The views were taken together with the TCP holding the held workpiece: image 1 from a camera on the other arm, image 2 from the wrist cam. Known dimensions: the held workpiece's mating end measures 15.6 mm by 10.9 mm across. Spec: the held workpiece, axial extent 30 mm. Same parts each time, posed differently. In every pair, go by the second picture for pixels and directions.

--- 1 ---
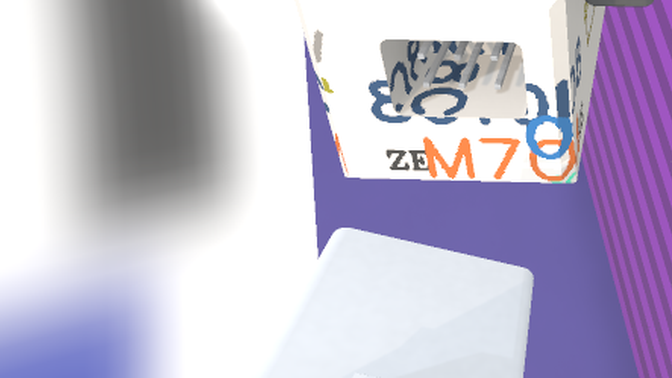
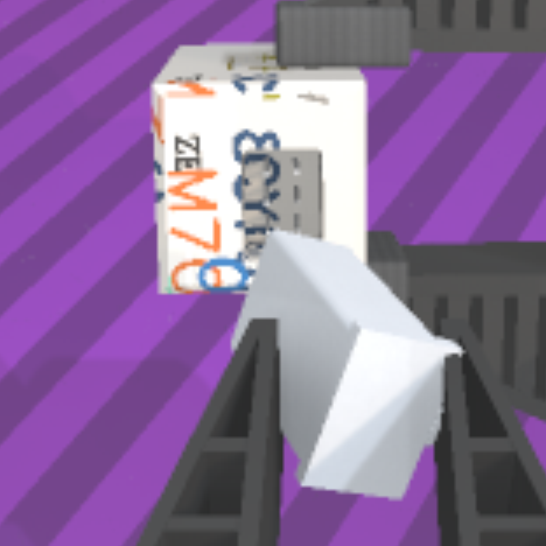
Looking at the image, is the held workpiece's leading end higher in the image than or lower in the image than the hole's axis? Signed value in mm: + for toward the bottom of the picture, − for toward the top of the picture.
5
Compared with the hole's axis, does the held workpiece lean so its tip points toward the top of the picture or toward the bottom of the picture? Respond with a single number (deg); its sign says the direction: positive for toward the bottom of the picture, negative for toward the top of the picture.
-7
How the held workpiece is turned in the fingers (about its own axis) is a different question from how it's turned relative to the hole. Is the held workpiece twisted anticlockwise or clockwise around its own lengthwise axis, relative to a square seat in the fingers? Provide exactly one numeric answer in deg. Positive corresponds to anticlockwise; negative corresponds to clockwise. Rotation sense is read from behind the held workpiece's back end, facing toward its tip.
-21
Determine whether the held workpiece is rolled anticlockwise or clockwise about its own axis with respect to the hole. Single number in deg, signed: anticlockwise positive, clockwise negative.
-19
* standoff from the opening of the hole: 27 mm

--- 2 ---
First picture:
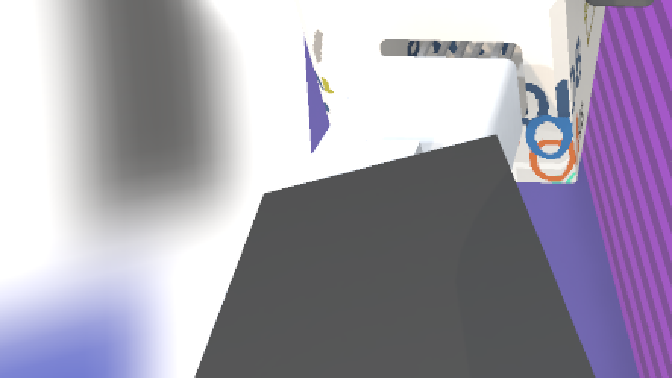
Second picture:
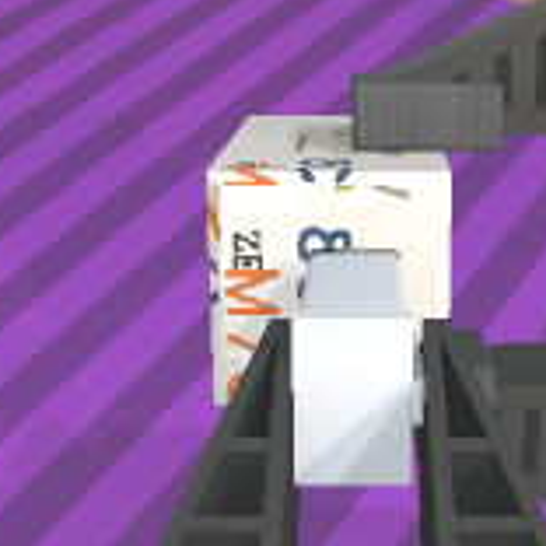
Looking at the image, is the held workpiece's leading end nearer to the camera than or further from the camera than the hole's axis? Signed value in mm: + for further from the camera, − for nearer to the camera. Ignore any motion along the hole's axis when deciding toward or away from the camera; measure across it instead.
0
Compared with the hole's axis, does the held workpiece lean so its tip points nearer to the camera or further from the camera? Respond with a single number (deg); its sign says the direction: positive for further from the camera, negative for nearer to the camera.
0
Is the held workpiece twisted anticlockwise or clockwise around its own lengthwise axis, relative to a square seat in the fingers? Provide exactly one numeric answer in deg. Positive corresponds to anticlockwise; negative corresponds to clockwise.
0
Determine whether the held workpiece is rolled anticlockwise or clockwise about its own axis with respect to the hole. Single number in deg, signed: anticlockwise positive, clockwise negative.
0
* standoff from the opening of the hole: 2 mm
